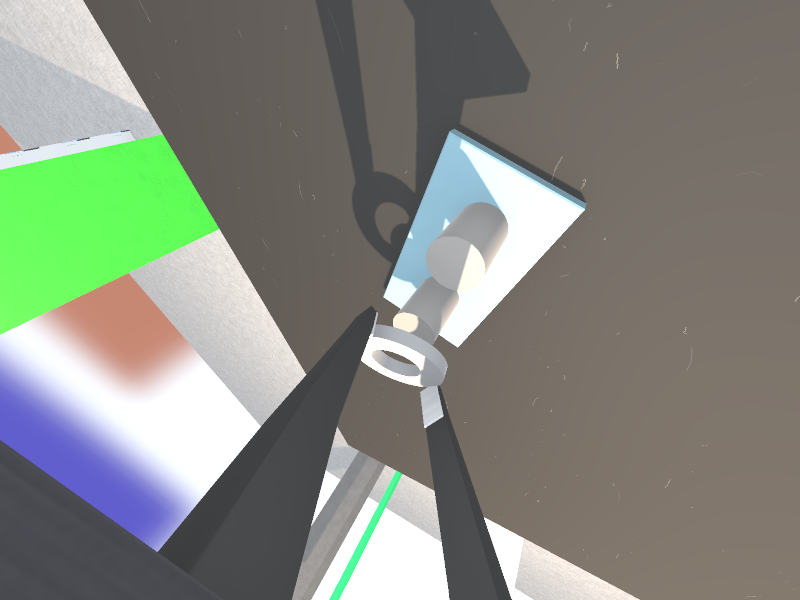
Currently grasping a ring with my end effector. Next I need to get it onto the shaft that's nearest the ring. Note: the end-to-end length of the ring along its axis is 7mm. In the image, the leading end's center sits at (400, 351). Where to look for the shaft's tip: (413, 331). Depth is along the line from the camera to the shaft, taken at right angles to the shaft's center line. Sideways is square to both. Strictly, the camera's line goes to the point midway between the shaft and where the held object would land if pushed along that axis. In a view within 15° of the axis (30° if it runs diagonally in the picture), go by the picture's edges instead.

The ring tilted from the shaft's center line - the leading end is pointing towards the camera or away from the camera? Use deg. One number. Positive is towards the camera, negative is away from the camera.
9

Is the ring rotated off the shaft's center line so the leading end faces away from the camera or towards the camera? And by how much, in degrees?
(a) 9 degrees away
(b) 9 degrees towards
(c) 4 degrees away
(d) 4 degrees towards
b

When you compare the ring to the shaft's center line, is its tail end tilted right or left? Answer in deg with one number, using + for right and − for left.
12

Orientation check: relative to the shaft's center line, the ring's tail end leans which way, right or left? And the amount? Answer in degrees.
12 degrees right

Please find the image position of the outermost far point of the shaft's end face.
(405, 342)

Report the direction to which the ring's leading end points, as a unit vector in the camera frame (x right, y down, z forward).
[0.36, -0.77, 0.52]

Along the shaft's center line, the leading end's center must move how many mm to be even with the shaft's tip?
14.9 mm

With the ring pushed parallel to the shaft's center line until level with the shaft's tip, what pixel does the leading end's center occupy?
(414, 332)

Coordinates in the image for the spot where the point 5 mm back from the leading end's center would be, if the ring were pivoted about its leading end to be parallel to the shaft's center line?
(395, 359)
